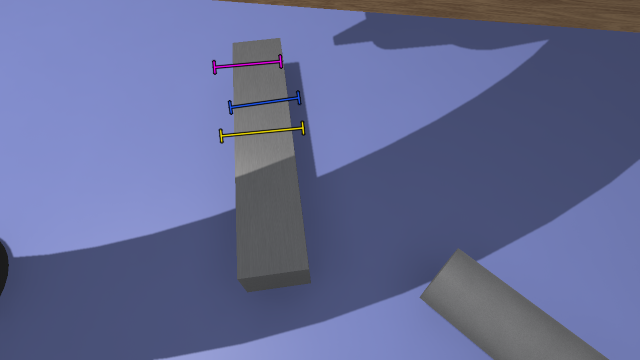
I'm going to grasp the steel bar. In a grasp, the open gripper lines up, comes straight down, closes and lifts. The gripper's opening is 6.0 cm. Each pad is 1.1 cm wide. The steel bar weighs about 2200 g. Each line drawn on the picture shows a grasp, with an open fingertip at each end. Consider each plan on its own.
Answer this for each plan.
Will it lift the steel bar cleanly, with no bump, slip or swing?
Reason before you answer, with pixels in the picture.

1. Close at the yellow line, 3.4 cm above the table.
Open fingertips: (221, 135) and (302, 128)
Way in: clear.
Between the pads: nothing. They close 0.3 cm short of it.
Answer: No

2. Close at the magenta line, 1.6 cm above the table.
Open fingertips: (214, 67) and (280, 61)
Way in: a finger hits the steel bar at (278, 44).
Answer: No
